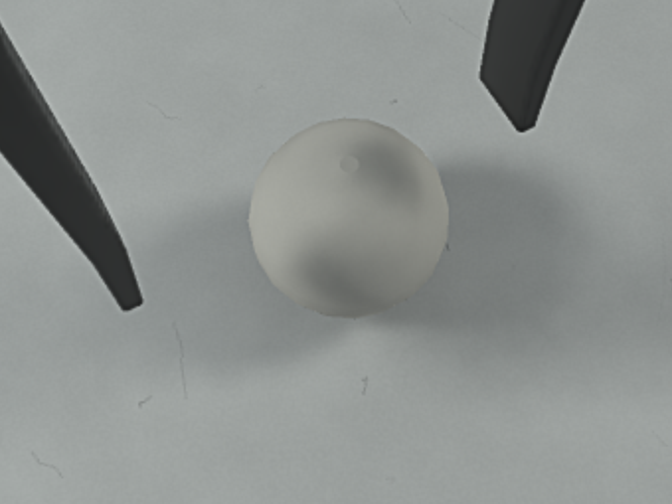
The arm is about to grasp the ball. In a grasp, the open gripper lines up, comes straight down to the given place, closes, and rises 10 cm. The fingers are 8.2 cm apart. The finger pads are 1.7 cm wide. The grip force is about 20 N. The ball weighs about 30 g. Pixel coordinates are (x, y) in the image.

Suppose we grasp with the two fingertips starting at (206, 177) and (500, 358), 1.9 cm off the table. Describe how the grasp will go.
It's held firmly, and lifts cleanly.
